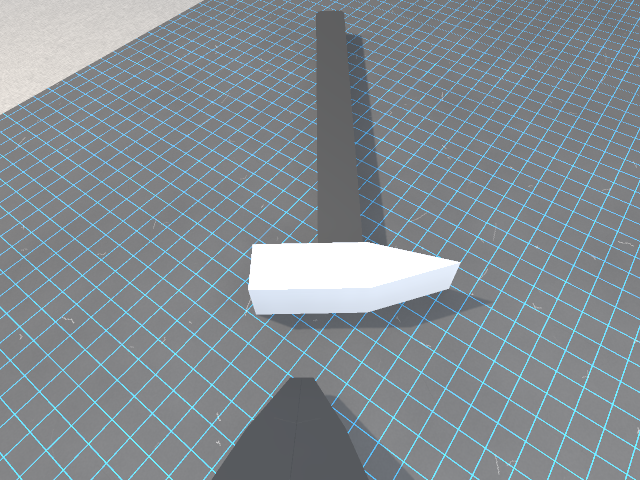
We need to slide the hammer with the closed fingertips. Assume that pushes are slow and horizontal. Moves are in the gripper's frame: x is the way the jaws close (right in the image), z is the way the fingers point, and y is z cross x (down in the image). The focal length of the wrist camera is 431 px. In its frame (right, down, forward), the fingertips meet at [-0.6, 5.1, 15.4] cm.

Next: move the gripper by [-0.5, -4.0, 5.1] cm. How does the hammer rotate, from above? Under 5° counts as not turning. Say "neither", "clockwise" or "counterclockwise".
clockwise
